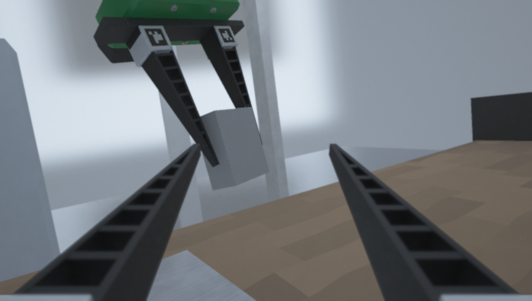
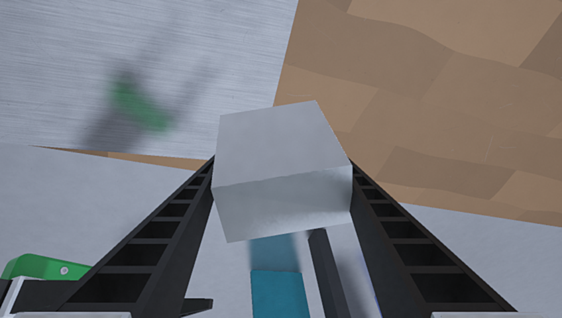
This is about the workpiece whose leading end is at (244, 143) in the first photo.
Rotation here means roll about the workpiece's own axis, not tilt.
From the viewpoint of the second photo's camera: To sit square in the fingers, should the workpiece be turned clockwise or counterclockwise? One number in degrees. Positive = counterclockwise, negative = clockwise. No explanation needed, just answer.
-6

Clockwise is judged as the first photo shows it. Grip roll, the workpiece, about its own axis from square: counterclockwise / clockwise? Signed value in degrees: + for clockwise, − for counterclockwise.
6

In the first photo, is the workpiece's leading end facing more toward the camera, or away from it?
Toward
